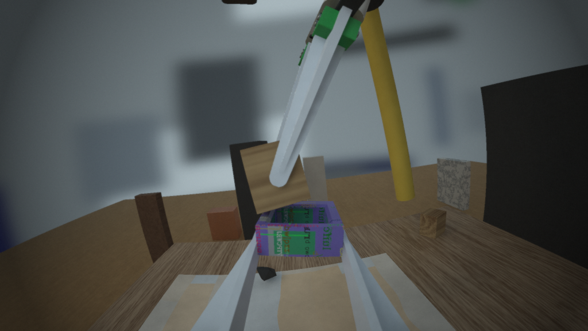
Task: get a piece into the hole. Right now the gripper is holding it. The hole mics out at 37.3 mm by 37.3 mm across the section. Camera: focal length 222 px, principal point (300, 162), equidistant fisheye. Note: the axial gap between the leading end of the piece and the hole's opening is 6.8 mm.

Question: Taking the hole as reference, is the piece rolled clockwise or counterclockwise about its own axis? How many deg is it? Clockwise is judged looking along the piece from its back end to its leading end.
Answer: Counterclockwise, 16°
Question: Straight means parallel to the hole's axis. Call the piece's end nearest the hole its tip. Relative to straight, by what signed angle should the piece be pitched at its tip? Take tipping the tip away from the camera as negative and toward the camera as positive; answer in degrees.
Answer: -7°
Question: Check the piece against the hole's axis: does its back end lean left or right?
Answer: Left
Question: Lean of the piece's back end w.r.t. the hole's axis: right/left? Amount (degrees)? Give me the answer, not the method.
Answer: Left, 15°
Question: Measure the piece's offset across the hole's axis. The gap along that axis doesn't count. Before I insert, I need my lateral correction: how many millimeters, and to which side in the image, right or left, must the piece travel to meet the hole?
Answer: 13 mm, right
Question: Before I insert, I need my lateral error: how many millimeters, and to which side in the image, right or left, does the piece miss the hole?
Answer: 13 mm, left
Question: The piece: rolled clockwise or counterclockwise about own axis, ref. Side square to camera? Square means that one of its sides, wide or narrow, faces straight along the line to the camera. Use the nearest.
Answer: Counterclockwise
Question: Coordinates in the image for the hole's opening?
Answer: (299, 212)
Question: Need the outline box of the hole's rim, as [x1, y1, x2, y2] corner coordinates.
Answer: [268, 204, 329, 222]
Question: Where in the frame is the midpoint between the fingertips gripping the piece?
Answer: (273, 181)
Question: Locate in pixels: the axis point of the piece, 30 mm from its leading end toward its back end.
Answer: (269, 160)
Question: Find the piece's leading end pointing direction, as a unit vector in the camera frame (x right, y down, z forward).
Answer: [0.26, 0.97, 0.00]
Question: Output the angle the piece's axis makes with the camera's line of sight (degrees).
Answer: 81°
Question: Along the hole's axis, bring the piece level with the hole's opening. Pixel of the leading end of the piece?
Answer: (280, 212)
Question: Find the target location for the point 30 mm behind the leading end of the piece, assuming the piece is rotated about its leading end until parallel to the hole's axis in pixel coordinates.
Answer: (280, 159)
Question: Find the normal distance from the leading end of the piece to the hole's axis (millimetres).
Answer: 13 mm
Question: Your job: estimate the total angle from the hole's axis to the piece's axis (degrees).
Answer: 16°
